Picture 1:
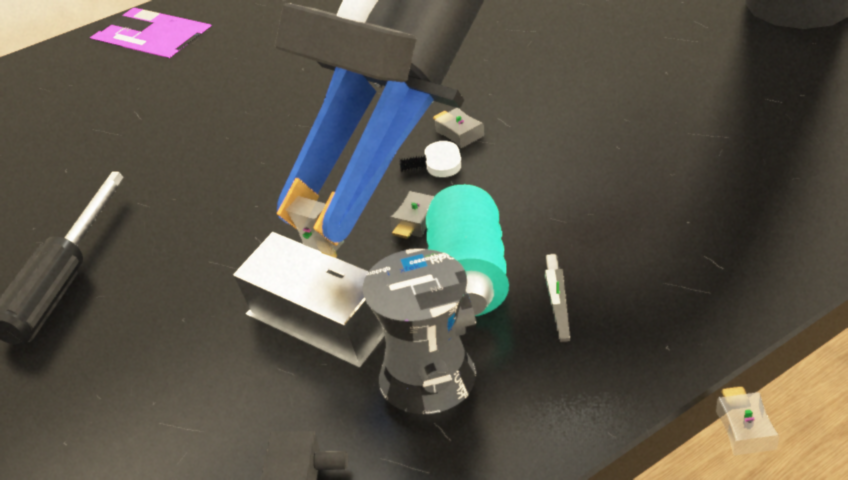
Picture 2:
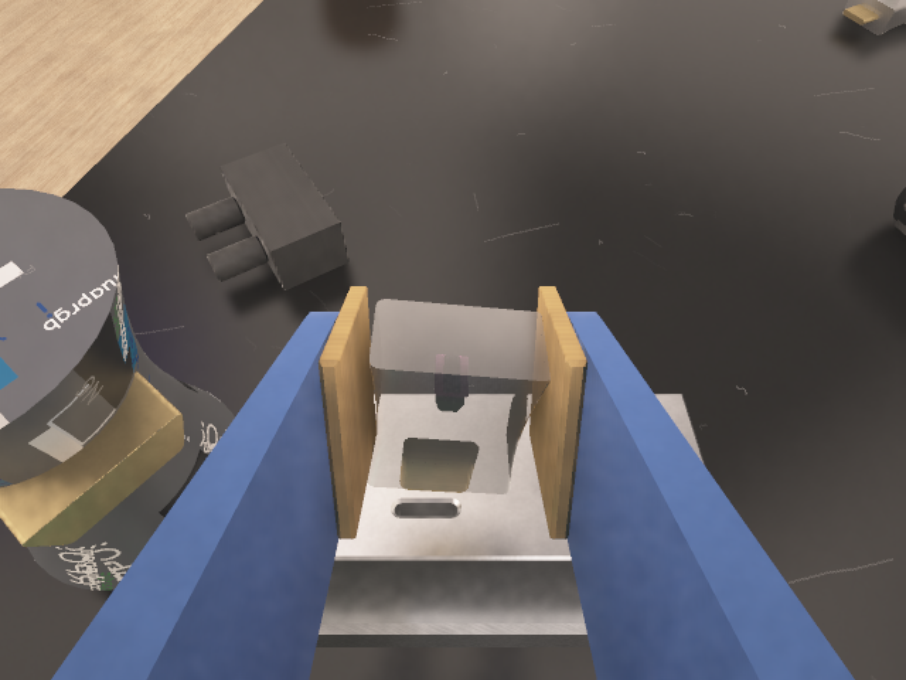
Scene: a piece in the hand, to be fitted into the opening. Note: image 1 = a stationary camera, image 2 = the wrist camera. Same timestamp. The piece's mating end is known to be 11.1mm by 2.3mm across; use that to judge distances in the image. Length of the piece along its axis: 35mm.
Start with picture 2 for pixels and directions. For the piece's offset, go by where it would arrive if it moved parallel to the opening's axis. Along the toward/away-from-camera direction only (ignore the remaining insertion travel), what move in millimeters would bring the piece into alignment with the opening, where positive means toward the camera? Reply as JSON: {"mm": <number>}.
{"mm": -2.2}

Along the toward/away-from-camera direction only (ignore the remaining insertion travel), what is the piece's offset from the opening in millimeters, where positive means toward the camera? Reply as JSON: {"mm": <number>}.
{"mm": 2.2}

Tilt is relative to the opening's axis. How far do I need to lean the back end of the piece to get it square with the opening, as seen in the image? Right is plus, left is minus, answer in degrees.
-7°

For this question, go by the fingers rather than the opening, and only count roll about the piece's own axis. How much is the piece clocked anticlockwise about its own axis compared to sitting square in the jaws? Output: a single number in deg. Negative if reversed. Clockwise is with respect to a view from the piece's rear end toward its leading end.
0
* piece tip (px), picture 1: [329, 254]
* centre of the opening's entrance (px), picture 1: [334, 273]
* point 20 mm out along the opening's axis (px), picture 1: [325, 248]
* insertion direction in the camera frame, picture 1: [0.18, 0.66, 0.73]
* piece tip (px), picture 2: [433, 485]
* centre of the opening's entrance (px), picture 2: [426, 508]
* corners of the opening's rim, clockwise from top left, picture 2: [395, 501], [457, 501], [457, 514], [394, 514]
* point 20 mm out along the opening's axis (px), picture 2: [421, 447]
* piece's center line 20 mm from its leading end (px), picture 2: [448, 412]
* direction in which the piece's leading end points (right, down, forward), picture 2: [-0.12, 0.67, 0.73]
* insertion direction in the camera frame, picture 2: [0.00, 0.67, 0.74]
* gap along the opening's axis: 12.1 mm
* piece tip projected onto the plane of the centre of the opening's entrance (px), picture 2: [435, 519]
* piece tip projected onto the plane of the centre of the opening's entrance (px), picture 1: [334, 269]
